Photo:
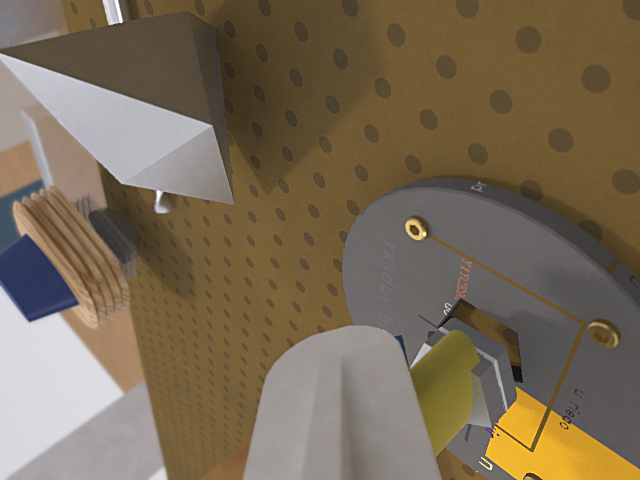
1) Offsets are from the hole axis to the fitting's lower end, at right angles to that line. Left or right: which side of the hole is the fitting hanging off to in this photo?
right

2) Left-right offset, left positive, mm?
-2 mm

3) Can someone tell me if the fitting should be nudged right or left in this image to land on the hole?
It should be nudged left.

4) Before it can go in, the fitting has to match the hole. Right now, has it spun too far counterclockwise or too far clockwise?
counterclockwise

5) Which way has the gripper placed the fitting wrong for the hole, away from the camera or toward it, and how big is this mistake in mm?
Toward the camera, 1 mm.
